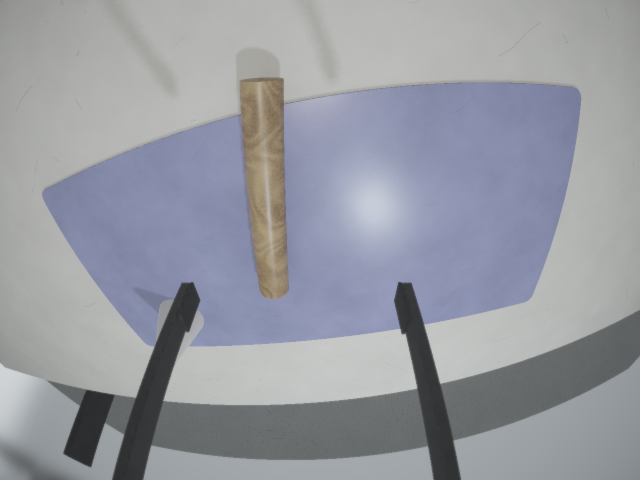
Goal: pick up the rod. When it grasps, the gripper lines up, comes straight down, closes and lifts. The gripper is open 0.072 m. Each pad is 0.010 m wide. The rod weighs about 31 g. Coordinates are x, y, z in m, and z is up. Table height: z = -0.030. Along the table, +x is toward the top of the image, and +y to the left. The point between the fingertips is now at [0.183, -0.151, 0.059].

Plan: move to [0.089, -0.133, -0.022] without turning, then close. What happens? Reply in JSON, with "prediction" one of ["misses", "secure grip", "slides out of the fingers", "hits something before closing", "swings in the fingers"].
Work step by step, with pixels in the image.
Open fingertips: [239, 299] and [332, 299]
Their height above the table: 0.008 m
Way in: clear.
Between the pads: nothing. They close 0.011 m to the side of it.
Answer: {"prediction": "misses"}

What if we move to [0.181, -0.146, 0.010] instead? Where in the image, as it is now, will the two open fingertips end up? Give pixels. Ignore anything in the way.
[219, 222] and [365, 219]

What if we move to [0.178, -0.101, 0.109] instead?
[51, 387] and [233, 433]

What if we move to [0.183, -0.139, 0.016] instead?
[201, 226] and [351, 224]

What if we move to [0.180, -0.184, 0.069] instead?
[284, 320] and [484, 310]
